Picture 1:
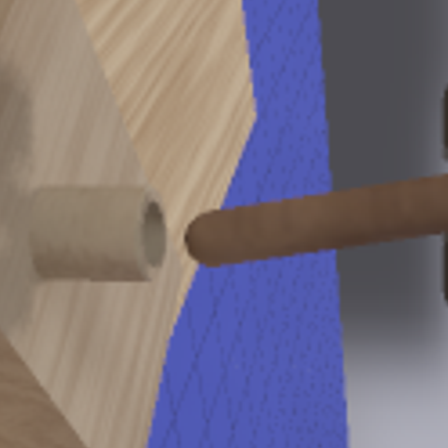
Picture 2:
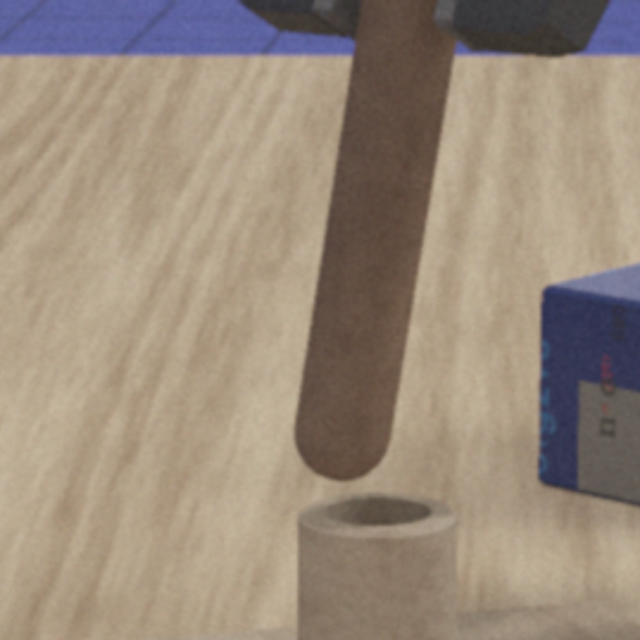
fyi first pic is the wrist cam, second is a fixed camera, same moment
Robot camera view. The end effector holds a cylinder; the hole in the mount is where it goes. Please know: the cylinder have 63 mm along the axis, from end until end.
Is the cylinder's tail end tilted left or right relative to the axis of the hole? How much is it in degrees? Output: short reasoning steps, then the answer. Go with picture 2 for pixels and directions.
Tip at [334, 478]
30 mm back along its center line: [403, 58]
If it were straight, that would be at [335, 50]
The difference has a component of 67.2 px right
At about 14.85 px/mm, that's 67.2 / 14.85 = 4.5 mm
Its tail end leans asin(4.5 / 30) = 9° that way, so its tip points left
Answer: Right, 9°

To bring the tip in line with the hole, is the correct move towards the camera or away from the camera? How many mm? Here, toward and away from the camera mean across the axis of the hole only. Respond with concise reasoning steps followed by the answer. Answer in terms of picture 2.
Picture 2: tip at [334, 478], hole at [377, 511]
Picture 1: tip at [186, 242], hole at [153, 233]
Let g be the gap along the axis, d the offset away from picture 2's camera, and s the offset to the right in picture 2
s ≈ -3.0 mm
In picture 2 it looks 2.3 mm out along the axis: 0.97 g + 0.26 d = 2.3
In picture 1 it looks 1.1 mm across the axis (down is positive): 0.6 d - 0.8 s = 1.1
Solving: g = 3.0 mm, d = -2.2 mm
Answer: Away, 2.2 mm

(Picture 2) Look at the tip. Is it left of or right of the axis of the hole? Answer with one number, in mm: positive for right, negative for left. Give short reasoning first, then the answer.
Tip at [334, 478], hole at [377, 511]
Gap along the axis ≈ 3.0 mm
Pushed straight in, it lands at [334, 519]
Its miss has a component of 42.4 px left
Scale that way ≈ 14.32 px/mm
Offset = 42.4 / 14.32 = 3.0 mm
Answer: -3.0

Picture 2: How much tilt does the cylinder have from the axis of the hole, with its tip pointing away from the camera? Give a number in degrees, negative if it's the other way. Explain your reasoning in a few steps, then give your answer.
If it were straight, the cylinder would be seen about 75° from end-on
It's seen about 73° from end-on
Its tail end leans 75 - 73 = 2° towards the camera, so its tip points away from the camera
Answer: 2

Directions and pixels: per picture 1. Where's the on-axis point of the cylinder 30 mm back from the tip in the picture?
[433, 205]

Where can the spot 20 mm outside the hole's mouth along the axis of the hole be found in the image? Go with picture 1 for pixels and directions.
[322, 234]

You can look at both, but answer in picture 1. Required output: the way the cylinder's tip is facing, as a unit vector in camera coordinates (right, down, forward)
[-0.98, 0.15, 0.16]

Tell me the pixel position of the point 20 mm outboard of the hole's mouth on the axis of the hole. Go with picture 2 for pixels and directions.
[378, 231]

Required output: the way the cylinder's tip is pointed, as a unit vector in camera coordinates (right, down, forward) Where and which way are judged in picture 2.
[-0.12, 0.94, 0.33]

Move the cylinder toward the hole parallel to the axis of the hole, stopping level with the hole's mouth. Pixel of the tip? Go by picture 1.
[162, 242]

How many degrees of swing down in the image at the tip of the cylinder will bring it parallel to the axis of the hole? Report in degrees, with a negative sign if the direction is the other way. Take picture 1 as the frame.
-9
